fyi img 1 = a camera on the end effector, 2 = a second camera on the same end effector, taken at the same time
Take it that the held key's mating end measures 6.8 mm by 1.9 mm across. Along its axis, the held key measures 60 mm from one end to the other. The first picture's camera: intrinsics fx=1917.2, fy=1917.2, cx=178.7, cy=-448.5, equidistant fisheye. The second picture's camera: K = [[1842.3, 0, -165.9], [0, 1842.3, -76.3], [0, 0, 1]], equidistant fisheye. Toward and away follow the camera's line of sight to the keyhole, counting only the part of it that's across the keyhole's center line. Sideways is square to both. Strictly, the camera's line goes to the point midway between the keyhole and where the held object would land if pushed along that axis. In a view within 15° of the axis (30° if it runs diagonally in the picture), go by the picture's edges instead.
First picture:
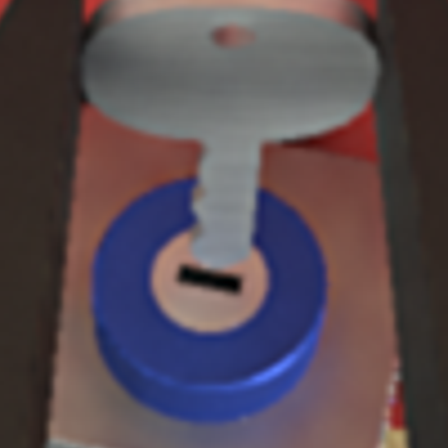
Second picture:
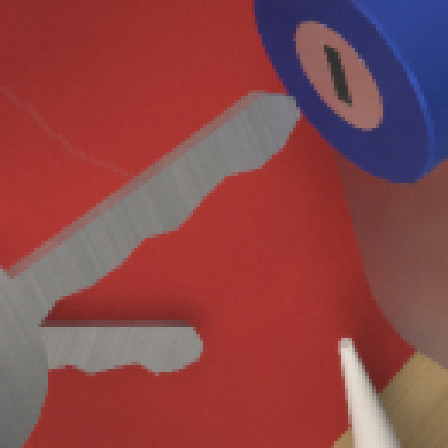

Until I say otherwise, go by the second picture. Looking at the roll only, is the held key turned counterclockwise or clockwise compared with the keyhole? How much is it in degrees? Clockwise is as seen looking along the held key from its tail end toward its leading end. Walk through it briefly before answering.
Across its leading end, its midline runs from (288, 95) to (295, 112)
Matched to the keyhole, that would run from (289, 96) to (293, 112)
So it's rolled about 11° counterclockwise
Answer: 11 deg counterclockwise

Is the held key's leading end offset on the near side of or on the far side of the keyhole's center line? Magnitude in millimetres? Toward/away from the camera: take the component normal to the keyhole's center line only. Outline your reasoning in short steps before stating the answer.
The second picture: leading end at (291, 104), keyhole at (338, 75)
The first picture: leading end at (217, 259), keyhole at (209, 279)
Let g be the gap along the axis, d the offset away from the second picture's camera, and s the offset downward in the second picture
s ≈ -0.5 mm
In the second picture it looks 5.4 mm out along the axis: 0.91 g + 0.42 d = 5.4
In the first picture it looks 2.2 mm out along the axis: 0.38 g + 0.77 d - 0.52 s = 2.2
Solving: g = 6.2 mm, d = -0.5 mm
Answer: 0.5 mm to the near side

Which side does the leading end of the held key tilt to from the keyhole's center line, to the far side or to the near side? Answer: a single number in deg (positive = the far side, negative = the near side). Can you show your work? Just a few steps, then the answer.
If it were straight, the held key would be seen about 67° from end-on
It's seen about 66° from end-on
Its tail end leans 67 - 66 = 1° to the near side, so its leading end points to the far side
Answer: 1
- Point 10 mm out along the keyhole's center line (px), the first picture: (212, 245)
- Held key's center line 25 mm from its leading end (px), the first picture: (223, 166)
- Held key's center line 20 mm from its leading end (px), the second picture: (137, 220)
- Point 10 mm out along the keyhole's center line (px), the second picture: (264, 130)
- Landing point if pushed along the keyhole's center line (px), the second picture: (337, 70)
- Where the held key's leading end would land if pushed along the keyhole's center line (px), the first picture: (215, 280)

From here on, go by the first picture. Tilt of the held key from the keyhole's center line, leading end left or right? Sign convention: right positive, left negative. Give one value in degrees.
0
